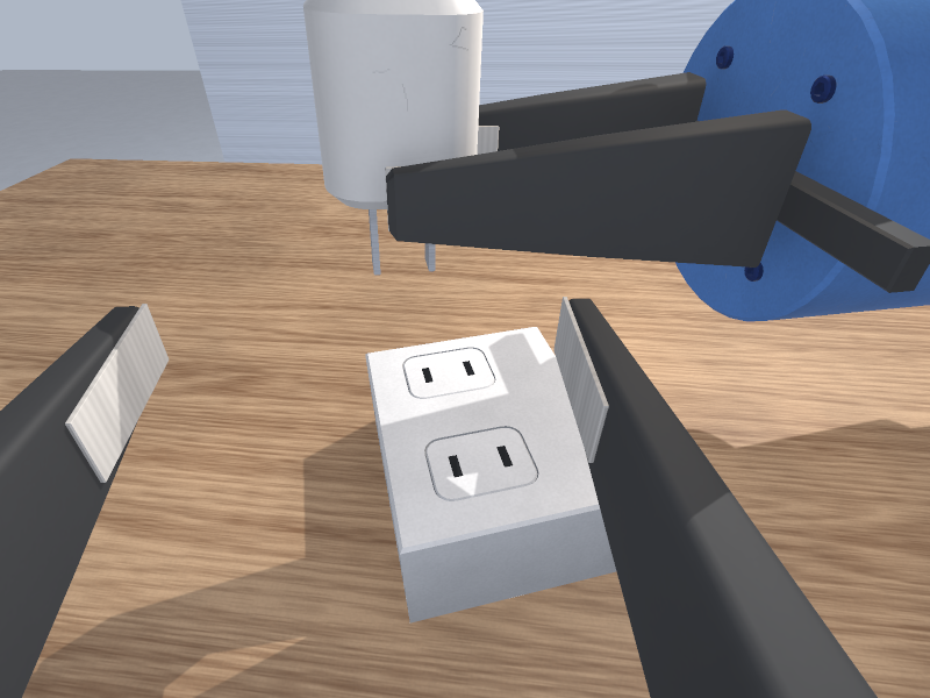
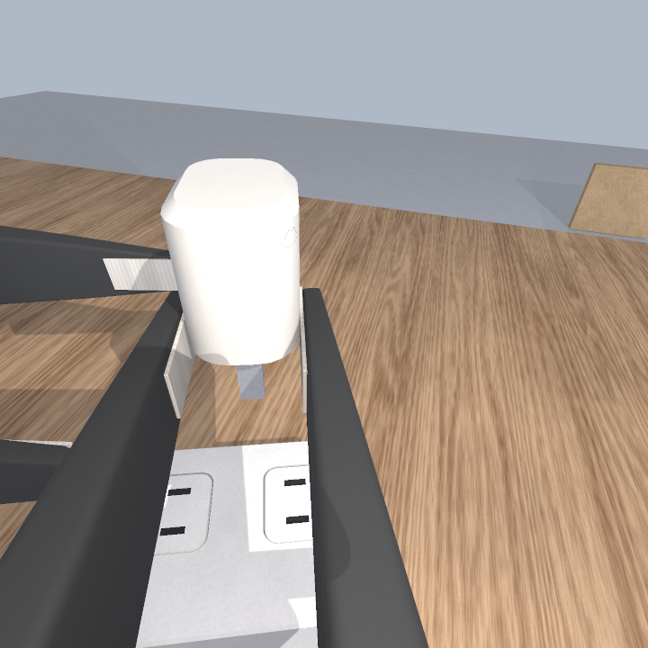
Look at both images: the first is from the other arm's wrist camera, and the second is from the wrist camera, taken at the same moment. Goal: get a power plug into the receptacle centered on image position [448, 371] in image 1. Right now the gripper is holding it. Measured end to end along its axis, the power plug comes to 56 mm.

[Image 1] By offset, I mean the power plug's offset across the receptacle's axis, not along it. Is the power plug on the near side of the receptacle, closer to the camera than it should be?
Yes
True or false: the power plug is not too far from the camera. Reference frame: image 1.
True
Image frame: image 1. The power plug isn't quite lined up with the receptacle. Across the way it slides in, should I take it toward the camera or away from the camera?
away
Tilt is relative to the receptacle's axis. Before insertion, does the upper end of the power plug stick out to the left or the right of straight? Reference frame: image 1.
right
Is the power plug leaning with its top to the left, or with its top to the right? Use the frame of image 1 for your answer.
Top to the right
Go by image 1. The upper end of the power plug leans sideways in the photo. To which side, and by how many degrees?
Right, 3°
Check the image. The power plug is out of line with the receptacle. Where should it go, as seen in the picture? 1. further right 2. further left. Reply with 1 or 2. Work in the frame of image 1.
1
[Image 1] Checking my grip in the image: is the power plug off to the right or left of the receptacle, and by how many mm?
Left, 9.9 mm
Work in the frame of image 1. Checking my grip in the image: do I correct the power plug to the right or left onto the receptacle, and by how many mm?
Right, 9.9 mm
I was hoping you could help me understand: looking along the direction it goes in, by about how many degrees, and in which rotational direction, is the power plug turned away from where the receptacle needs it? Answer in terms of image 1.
2° clockwise
